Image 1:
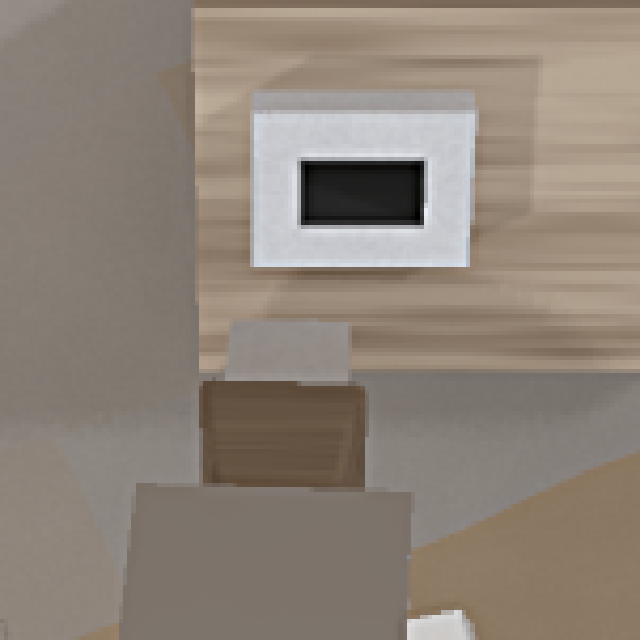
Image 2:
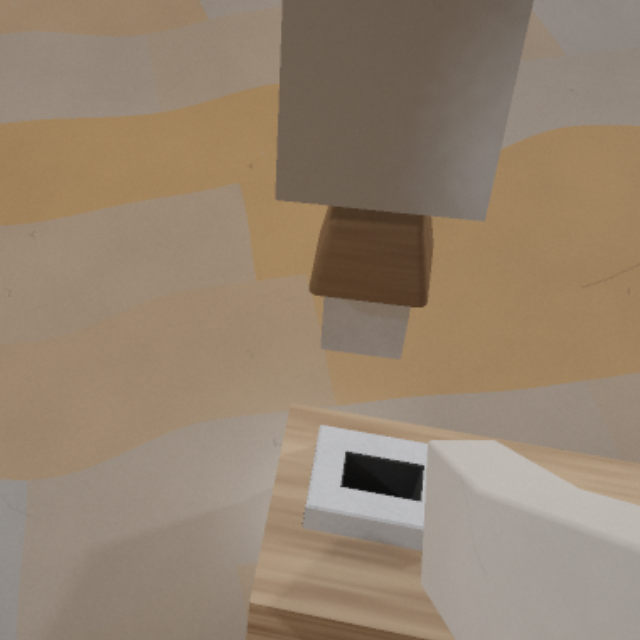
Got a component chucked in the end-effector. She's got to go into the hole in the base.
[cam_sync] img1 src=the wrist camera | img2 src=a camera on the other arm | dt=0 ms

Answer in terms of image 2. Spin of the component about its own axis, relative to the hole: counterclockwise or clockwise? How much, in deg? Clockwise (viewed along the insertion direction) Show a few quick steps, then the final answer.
Across its tip, its midline runs from [325, 335] to [400, 344]
Matched to the hole, that would run from [325, 335] to [400, 344]
So it's rolled about 0°
So: 0°

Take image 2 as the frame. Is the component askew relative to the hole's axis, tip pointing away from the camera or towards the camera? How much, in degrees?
Away, 7°

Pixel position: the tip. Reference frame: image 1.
[290, 343]

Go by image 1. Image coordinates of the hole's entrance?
[362, 192]

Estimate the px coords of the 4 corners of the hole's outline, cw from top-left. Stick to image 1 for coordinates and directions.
[302, 161], [423, 161], [421, 223], [302, 223]

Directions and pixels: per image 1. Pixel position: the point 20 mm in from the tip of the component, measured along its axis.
[280, 472]

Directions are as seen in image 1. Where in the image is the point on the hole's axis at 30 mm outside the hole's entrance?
[372, 323]

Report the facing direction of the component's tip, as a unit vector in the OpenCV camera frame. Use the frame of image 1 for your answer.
[0.05, -0.61, 0.79]

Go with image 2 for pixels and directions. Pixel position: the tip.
[362, 340]

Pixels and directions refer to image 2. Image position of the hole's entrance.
[382, 475]

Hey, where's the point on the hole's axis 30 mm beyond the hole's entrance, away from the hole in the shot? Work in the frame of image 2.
[416, 350]

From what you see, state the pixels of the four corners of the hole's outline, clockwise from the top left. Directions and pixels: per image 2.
[347, 452], [422, 466], [419, 500], [342, 485]

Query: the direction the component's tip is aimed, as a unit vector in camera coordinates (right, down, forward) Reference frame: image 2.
[0.07, 0.58, 0.81]

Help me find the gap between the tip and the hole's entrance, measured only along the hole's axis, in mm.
31.6 mm

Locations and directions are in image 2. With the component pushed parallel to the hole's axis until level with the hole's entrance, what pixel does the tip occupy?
[335, 473]

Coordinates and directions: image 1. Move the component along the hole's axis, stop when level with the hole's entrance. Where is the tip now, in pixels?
[288, 204]
